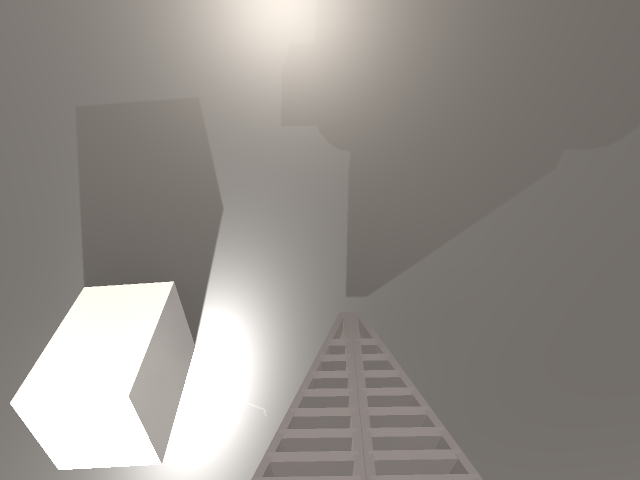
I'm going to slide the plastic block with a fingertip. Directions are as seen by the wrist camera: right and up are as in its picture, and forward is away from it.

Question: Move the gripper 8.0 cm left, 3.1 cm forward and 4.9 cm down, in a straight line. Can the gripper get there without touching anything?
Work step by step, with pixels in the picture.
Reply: Path of the gripper's tip: (349, 318) to (137, 431)
Height above the table: 0.6 cm to 0.7 cm
Nothing is in the way.
Answer: Yes

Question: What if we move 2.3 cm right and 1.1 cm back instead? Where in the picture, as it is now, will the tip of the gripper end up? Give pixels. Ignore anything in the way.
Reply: (428, 324)

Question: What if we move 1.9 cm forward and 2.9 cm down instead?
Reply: (346, 388)

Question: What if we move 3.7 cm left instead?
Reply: (232, 318)

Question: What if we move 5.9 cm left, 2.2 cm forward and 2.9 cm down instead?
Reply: (184, 386)
